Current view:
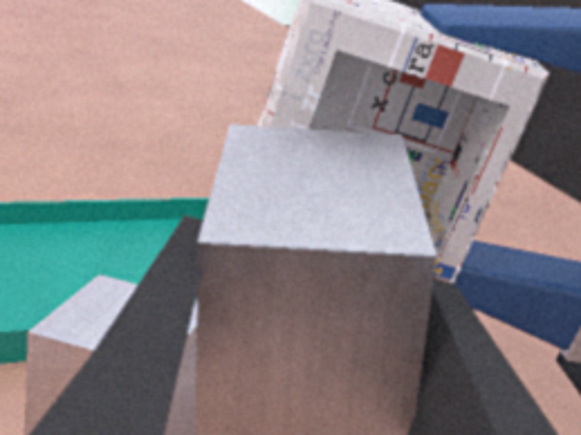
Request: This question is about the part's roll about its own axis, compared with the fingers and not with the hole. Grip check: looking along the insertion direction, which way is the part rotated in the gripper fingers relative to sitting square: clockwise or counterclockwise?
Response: Counterclockwise
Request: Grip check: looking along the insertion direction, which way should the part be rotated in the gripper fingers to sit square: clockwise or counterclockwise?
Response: Clockwise
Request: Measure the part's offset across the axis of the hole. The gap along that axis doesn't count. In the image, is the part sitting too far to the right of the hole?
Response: No
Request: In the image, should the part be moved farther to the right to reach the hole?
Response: Yes
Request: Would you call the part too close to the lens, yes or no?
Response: No
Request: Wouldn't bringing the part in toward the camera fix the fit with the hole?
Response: Yes
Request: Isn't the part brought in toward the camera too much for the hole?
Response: No
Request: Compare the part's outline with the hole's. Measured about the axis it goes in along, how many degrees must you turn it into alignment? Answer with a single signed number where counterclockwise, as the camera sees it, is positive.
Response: -15 degrees
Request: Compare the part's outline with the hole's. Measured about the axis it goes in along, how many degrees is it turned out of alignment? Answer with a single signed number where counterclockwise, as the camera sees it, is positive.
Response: +15 degrees
